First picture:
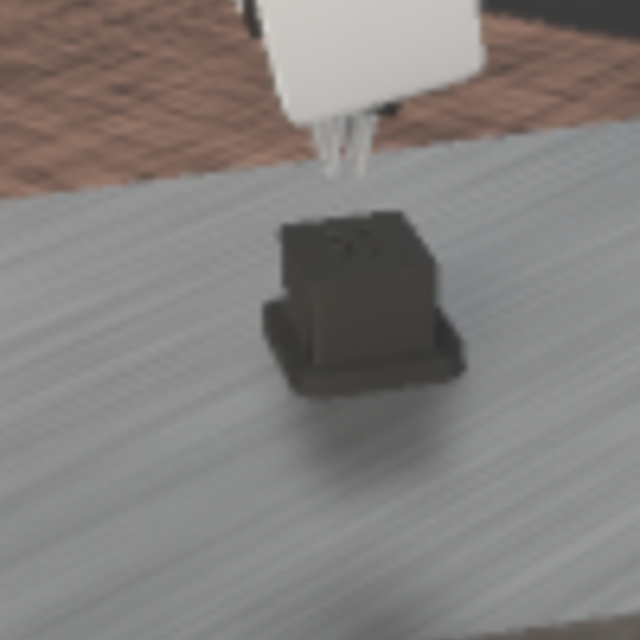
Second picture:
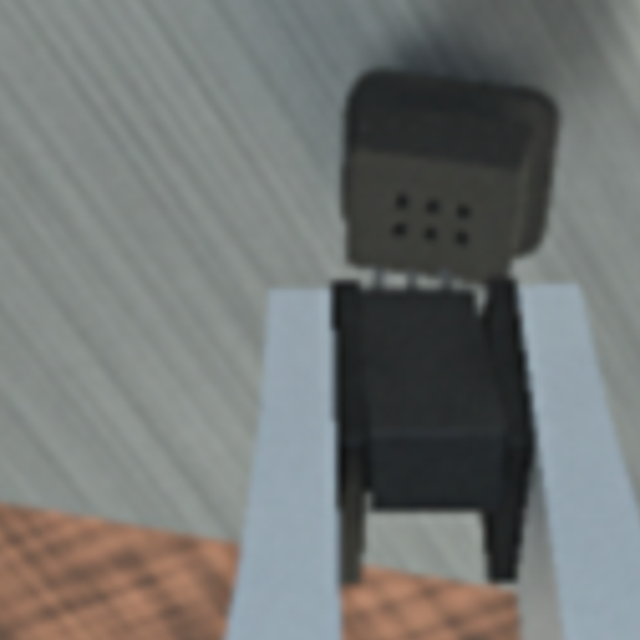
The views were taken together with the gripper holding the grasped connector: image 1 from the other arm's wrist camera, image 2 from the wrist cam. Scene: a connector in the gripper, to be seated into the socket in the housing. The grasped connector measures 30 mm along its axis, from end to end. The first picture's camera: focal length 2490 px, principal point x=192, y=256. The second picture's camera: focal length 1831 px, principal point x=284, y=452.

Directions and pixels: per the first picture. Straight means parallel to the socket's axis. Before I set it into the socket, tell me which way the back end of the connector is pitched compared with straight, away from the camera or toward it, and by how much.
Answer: Toward the camera by 10°

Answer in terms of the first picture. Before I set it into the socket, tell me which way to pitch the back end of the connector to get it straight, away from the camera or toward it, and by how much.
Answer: Away from the camera by 10°

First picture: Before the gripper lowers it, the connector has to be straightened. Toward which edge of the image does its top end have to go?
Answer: Left

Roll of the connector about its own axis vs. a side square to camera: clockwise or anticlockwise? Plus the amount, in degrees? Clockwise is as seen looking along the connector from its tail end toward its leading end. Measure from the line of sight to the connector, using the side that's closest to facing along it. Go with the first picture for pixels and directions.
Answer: Hard to tell from this view: somewhere between 14° clockwise and 29° anticlockwise. I'd look again from closer, or from another side.

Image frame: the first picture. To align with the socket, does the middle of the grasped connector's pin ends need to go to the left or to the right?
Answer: Right

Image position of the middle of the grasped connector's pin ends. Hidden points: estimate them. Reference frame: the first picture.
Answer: x=336, y=157

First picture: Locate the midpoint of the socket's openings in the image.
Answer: x=356, y=244

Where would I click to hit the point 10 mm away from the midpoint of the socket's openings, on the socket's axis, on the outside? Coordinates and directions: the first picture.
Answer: x=349, y=134

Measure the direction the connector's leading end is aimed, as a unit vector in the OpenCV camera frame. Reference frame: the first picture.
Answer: [-0.15, 0.83, 0.53]

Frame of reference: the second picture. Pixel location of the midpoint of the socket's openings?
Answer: x=430, y=220

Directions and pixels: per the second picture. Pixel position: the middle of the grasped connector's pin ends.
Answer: x=409, y=288

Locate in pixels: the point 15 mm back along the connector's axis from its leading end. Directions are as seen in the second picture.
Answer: x=422, y=372

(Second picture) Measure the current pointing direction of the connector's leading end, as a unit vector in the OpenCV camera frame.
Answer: [0.00, -0.47, 0.88]

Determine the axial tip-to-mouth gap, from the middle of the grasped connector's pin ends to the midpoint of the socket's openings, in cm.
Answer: 0.81 cm

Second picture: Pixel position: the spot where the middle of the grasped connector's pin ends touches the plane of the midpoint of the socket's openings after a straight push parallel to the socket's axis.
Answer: x=427, y=233

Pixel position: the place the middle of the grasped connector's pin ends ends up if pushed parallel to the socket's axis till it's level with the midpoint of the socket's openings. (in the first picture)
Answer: x=341, y=245

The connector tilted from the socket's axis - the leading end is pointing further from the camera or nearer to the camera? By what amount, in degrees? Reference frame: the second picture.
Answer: Further, 14°

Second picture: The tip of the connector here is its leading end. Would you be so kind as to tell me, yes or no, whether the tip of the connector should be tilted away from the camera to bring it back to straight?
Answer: No
